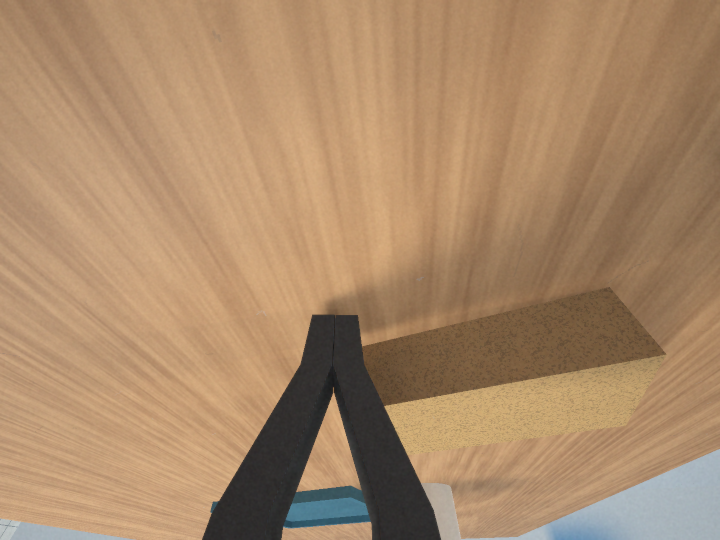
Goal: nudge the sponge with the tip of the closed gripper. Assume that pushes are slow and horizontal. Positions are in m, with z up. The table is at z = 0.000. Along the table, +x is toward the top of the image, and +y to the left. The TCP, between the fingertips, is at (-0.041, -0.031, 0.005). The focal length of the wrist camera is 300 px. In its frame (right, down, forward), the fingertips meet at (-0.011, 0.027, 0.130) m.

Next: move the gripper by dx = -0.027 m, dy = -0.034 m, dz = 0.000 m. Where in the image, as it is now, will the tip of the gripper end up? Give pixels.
(406, 361)

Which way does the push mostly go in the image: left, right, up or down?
right

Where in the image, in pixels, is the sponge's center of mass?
(491, 385)

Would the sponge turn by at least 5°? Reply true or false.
true
